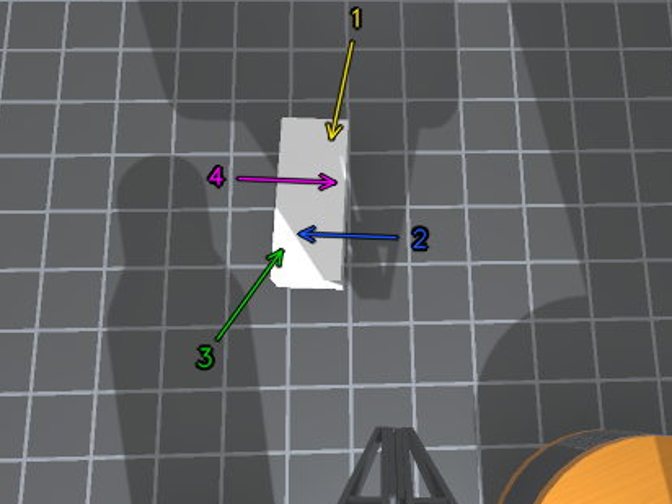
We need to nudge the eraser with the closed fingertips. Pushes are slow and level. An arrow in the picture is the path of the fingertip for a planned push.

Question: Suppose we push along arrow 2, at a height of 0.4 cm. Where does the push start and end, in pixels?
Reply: From (396, 237) to (300, 233)

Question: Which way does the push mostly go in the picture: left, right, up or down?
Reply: left

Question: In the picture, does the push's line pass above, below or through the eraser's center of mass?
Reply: Below it

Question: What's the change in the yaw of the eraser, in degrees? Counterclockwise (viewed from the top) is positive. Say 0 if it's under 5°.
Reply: -36
